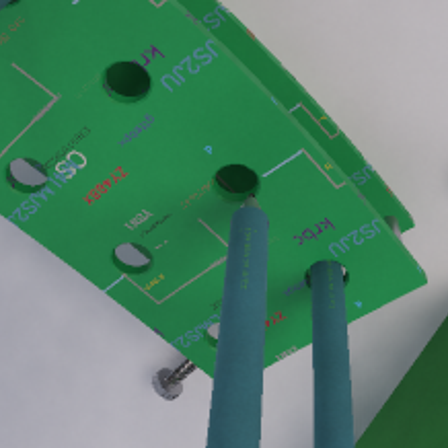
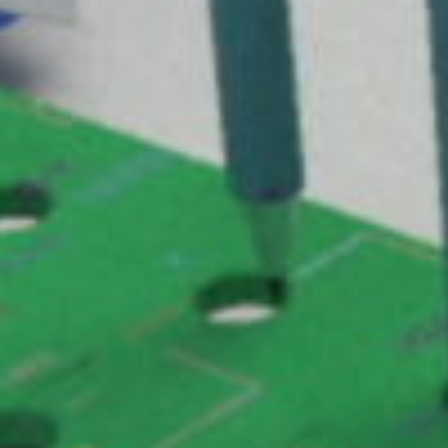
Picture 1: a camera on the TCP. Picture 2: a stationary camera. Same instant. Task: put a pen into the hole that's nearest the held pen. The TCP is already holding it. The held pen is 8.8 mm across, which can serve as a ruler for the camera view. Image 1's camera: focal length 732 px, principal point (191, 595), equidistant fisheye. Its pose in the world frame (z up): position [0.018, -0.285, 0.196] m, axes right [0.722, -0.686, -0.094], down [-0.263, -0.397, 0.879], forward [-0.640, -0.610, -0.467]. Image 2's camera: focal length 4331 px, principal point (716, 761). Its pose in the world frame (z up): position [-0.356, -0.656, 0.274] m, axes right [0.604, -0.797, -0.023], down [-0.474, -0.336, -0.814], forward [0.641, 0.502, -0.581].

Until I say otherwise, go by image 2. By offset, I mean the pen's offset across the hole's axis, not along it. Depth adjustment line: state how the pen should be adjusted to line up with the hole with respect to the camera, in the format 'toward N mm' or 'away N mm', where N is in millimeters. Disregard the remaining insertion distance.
away 2.4 mm

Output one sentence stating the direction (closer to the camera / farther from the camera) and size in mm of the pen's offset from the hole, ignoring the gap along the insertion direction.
The pen is 2.4 mm closer to the camera.

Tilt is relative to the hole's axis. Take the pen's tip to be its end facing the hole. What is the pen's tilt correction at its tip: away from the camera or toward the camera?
The tip needs 2° away from the camera.

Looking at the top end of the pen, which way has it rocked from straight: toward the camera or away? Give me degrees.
Away from the camera, 2°
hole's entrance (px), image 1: (235, 184)
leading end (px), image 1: (251, 194)
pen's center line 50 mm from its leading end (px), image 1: (243, 313)
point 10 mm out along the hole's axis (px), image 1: (233, 204)
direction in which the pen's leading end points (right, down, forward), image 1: [0.09, -0.86, 0.50]
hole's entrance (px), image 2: (240, 294)
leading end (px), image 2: (277, 300)
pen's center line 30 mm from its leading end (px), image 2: (253, 54)
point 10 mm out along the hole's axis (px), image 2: (232, 215)
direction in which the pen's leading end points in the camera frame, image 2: [0.03, 0.83, 0.55]
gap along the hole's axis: 0.2 mm
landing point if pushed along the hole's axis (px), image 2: (277, 301)
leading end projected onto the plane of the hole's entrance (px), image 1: (251, 194)

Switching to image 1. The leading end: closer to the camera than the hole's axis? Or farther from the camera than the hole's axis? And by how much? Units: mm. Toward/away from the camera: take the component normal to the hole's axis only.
farther, 2.4 mm
